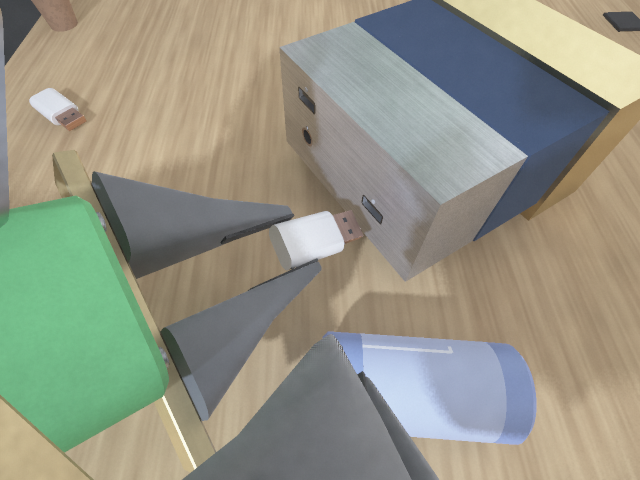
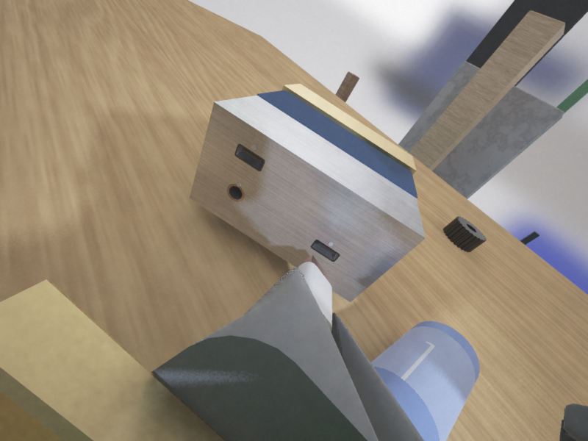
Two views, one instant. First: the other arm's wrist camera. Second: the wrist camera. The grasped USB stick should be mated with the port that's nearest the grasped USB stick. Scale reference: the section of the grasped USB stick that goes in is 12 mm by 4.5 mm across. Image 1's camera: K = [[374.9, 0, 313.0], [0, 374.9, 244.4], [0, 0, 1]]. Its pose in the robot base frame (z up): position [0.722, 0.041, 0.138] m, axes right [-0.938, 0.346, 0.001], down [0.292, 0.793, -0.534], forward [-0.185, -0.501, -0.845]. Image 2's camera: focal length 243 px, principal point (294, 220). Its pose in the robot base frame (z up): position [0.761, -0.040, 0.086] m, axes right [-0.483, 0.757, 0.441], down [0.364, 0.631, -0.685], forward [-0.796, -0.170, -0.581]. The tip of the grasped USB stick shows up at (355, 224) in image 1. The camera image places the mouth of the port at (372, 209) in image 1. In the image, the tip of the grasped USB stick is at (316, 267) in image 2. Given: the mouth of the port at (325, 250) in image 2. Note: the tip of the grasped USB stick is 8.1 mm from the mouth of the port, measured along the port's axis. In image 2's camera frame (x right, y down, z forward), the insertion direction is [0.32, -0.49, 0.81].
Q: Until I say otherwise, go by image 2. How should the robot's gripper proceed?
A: Swing the grasped USB stick's back end 6° left and 18° to the far side, pivoting on its tip. Twist it 21° counterclockwise, as seen from its back end. Move the grasped USB stick 1.2 mm right and 4.5 mm to the near side. Then push it straight in.
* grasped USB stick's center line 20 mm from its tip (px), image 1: (317, 236)
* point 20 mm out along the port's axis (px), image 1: (331, 230)
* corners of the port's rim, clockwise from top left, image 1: (363, 195), (382, 216), (380, 223), (362, 203)
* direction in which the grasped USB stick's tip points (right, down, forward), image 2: [0.15, -0.24, 0.96]
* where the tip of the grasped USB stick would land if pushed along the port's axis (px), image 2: (320, 256)
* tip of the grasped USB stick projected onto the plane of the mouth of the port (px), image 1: (370, 216)
